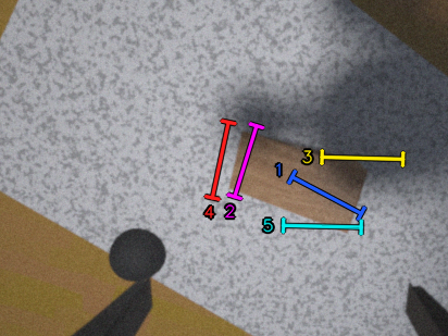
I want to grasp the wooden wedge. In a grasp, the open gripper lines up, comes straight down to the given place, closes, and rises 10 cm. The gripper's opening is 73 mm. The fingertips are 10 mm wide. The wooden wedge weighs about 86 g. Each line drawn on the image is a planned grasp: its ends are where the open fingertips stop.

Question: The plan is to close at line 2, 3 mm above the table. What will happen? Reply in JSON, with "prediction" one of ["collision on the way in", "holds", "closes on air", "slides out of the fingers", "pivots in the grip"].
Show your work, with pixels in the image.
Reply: Open fingertips: (234, 196) and (256, 125)
Way in: clear.
The fingers overlap it by 5 mm from their tips.
Width at the pads: 58 mm
Once gripped, the pads press on it head-on.
Weight: about 86 g
Center of mass: (309, 182), 63 mm horizontally from the middle of where it's gripped
The pads can hold that.
Answer: {"prediction": "holds"}
